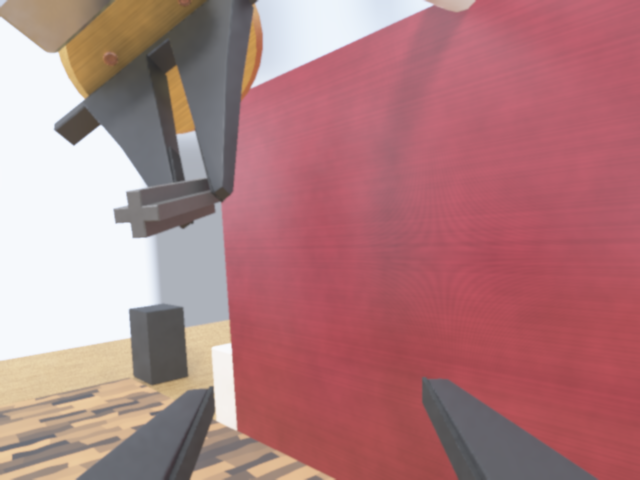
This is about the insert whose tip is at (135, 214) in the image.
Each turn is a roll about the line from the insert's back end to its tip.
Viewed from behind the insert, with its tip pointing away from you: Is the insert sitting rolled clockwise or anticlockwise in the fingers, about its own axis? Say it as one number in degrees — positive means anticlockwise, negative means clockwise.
30
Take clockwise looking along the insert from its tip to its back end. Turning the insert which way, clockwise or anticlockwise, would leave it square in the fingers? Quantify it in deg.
Anticlockwise, 30 degrees
